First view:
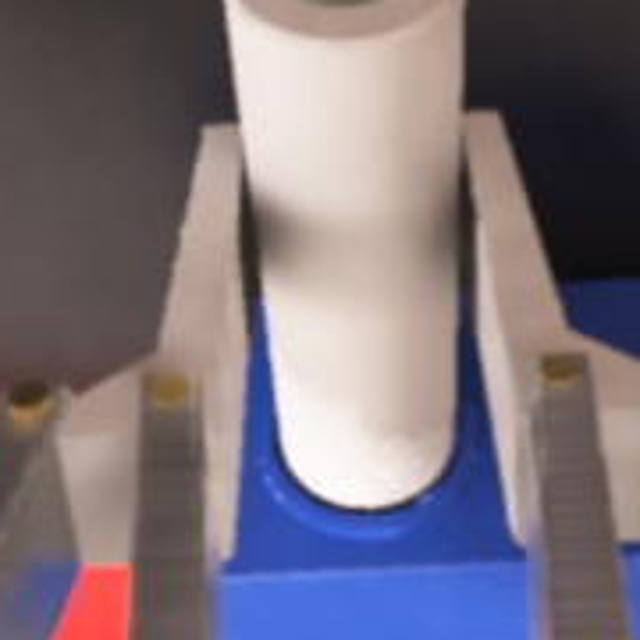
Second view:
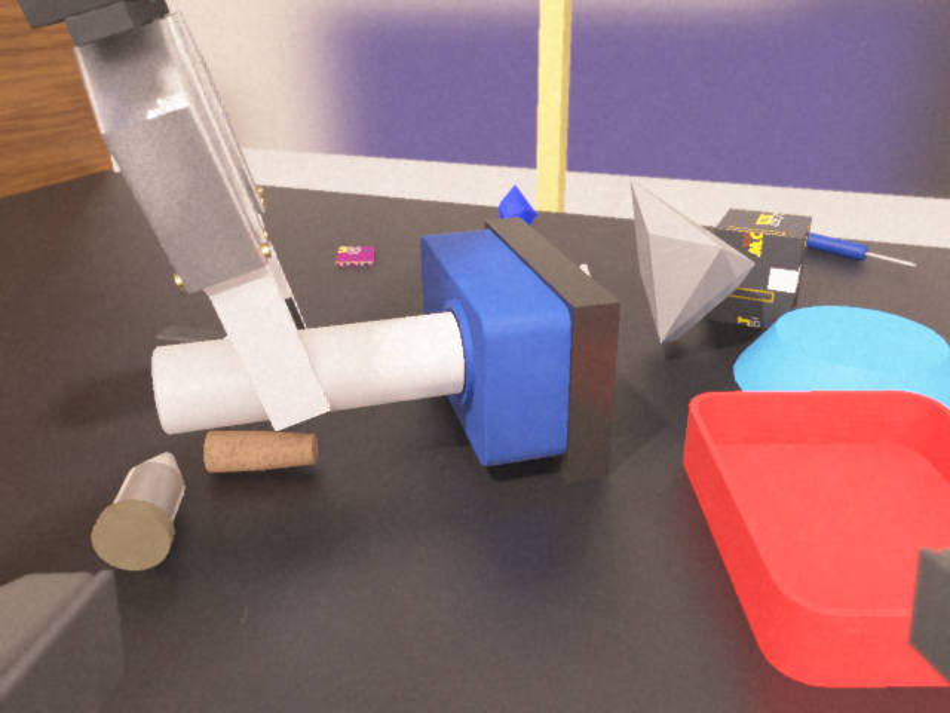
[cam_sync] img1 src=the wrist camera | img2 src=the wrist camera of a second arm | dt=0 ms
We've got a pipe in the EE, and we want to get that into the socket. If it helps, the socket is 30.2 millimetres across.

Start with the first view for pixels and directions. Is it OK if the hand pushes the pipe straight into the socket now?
Yes. It's lined up and straight, so guide it straight in.
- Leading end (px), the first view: (368, 429)
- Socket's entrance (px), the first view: (368, 429)
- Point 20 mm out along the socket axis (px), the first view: (364, 361)
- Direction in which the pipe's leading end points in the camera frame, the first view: [0.04, 0.72, 0.69]
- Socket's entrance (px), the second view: (454, 352)
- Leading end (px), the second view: (453, 352)
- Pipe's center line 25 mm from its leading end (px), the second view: (386, 361)
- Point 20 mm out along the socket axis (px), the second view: (400, 359)
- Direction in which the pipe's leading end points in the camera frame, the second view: [0.96, -0.13, 0.23]
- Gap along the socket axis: 0.2 mm
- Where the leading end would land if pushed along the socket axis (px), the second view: (454, 352)
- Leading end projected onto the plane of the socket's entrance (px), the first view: (368, 429)
